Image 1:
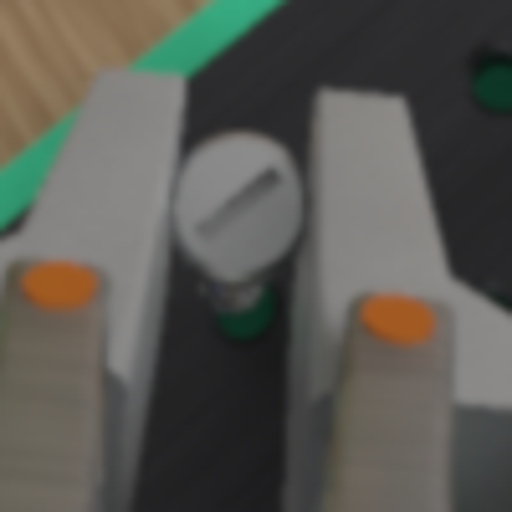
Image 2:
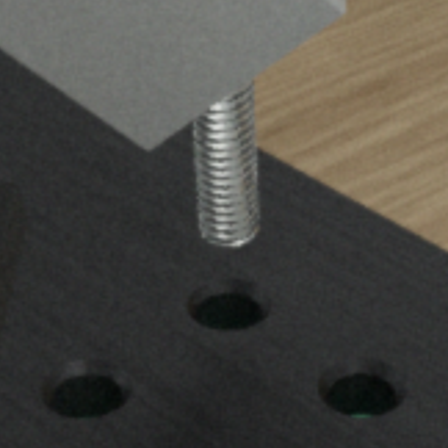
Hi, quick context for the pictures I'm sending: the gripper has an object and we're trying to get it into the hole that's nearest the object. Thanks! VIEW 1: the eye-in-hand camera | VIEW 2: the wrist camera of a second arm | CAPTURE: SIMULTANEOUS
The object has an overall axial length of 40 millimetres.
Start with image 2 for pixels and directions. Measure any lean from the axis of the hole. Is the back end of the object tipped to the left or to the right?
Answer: left
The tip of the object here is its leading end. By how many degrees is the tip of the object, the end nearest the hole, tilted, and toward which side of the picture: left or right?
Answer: 2.4° to the right
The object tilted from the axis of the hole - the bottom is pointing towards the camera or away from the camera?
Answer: Away
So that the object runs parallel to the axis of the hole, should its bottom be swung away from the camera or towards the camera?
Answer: Towards
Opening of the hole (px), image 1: (242, 302)
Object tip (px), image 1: (230, 283)
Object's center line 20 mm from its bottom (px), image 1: (234, 248)
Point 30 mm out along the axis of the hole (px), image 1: (197, 234)
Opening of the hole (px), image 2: (229, 304)
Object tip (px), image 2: (229, 228)
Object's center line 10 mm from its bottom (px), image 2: (225, 152)
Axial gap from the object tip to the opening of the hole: 0.0095 m
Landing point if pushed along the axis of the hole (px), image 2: (228, 305)
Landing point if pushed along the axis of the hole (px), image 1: (243, 302)
